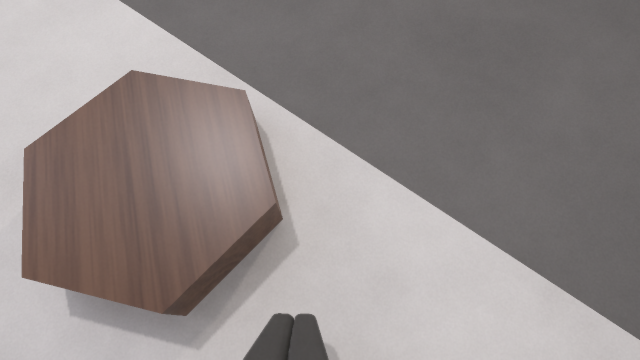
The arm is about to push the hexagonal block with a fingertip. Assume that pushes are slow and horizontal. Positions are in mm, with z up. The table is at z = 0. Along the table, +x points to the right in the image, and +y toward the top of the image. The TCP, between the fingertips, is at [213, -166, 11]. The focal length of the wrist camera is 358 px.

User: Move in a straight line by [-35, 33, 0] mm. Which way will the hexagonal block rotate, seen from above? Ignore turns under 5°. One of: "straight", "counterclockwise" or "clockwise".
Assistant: straight

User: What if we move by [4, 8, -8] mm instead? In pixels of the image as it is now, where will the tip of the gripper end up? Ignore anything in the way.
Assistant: [310, 300]

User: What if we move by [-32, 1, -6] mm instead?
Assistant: [191, 325]

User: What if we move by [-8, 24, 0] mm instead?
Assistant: [272, 244]
